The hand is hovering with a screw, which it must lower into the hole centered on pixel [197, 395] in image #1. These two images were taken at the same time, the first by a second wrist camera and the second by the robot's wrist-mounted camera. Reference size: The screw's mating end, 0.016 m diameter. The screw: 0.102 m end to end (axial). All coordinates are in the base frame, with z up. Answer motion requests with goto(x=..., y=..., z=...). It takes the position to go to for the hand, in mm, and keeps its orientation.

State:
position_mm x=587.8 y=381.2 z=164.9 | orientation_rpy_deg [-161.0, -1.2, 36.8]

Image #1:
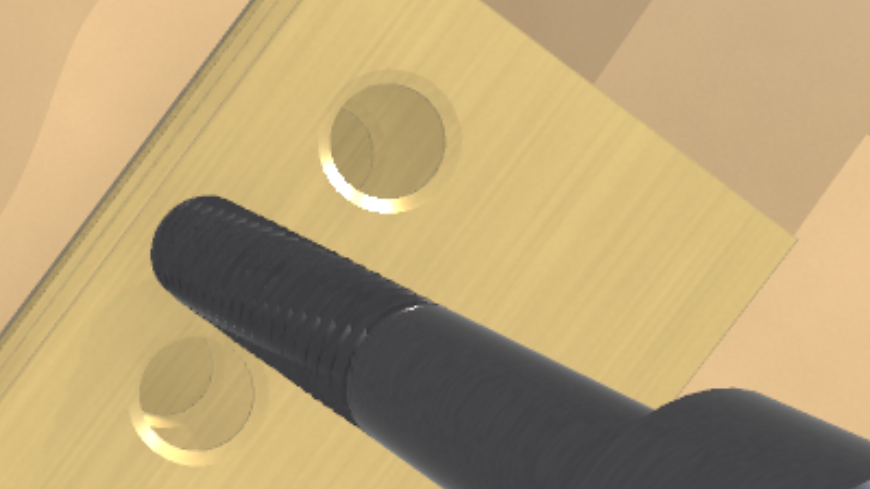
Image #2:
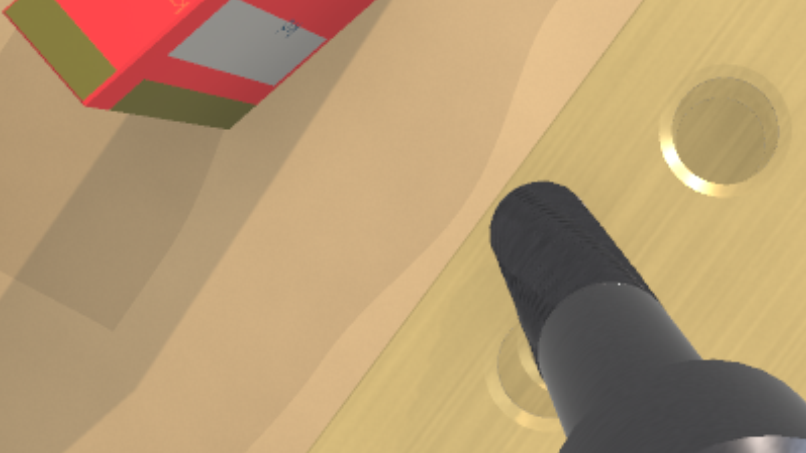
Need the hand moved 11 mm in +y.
goto(x=587.8, y=392.2, z=164.9)
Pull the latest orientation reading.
[-161.0, -1.2, 36.8]
